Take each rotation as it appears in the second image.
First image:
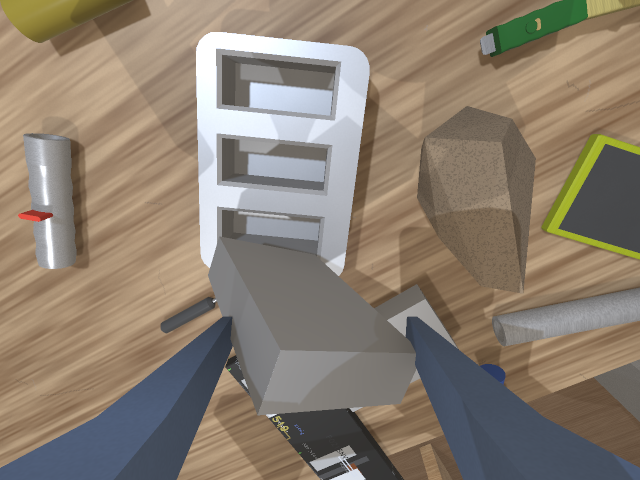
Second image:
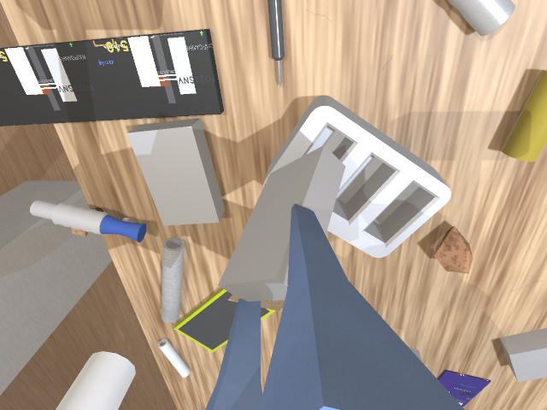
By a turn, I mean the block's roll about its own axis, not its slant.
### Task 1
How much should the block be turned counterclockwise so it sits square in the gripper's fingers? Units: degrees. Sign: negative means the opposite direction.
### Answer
+21
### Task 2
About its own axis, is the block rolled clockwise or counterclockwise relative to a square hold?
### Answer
clockwise
